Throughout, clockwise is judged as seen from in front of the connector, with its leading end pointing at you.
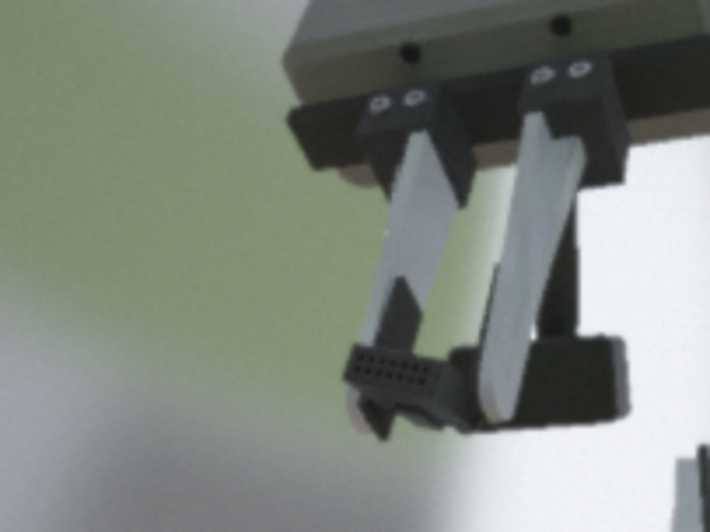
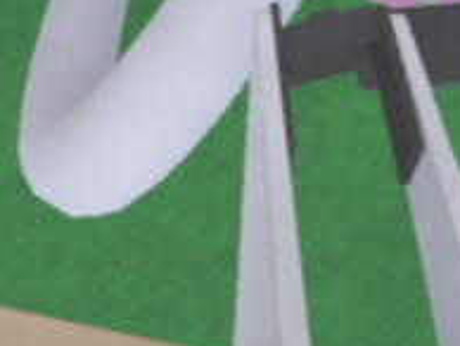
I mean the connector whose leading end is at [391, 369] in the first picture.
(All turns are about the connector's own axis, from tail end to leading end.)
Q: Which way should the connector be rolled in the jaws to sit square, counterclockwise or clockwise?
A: Counterclockwise
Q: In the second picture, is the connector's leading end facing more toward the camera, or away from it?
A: Away
